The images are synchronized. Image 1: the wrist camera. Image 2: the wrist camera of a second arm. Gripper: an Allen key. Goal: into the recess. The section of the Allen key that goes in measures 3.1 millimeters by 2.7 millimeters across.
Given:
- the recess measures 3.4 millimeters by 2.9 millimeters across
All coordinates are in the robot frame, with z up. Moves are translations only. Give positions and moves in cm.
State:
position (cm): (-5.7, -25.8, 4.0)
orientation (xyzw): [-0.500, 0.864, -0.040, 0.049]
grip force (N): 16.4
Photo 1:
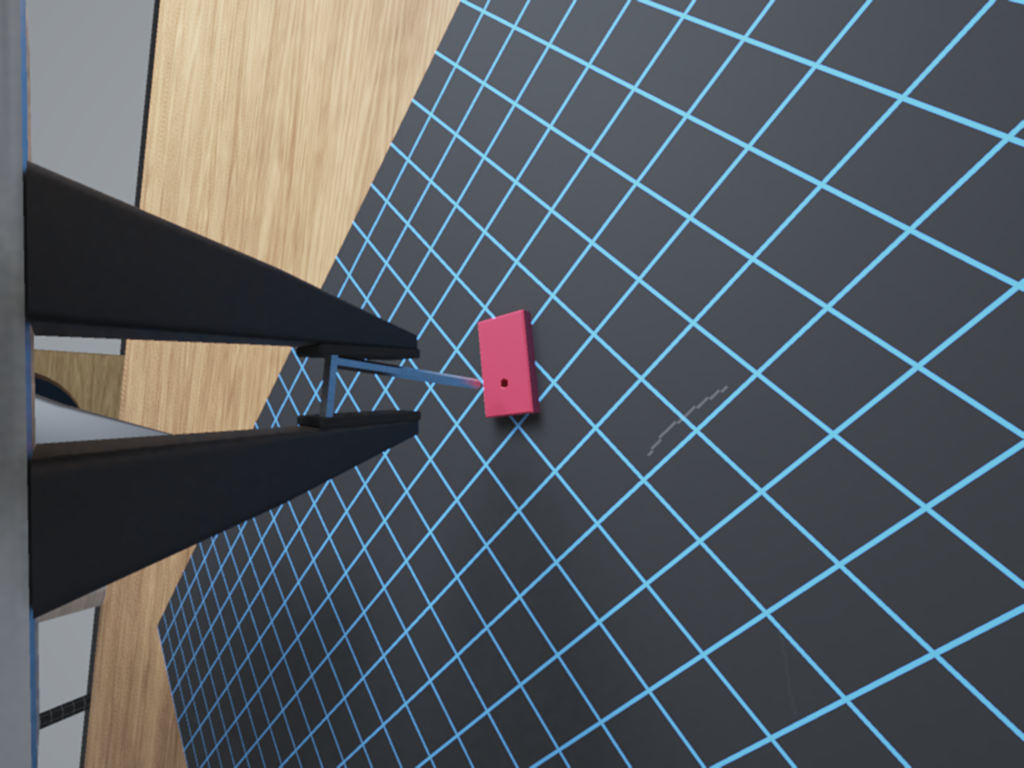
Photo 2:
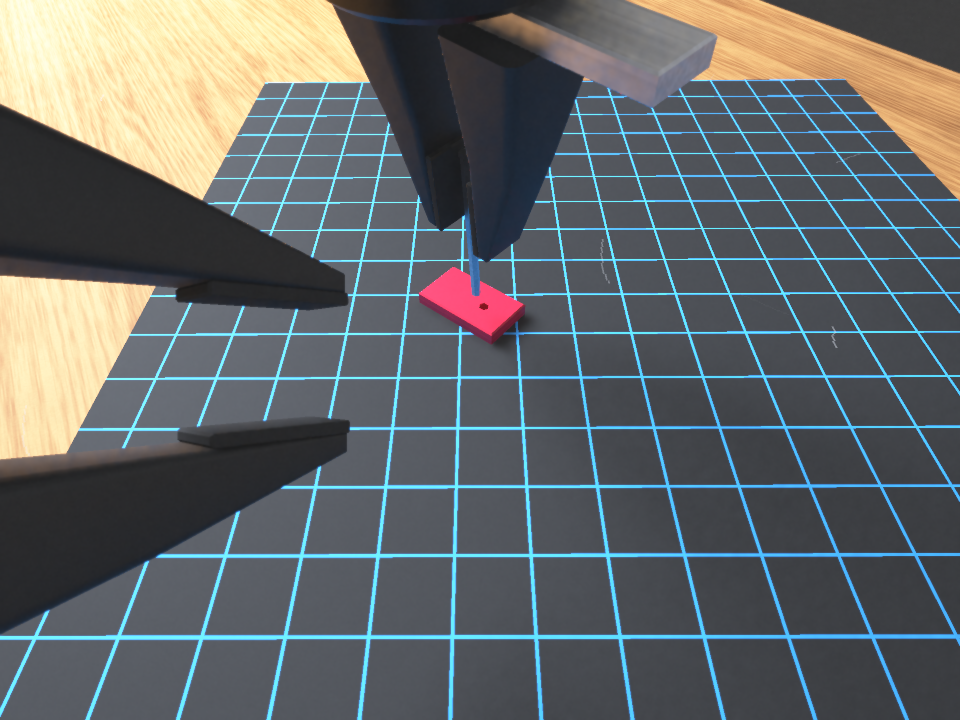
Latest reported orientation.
[-0.500, 0.864, -0.040, 0.049]
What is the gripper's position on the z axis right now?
4.0
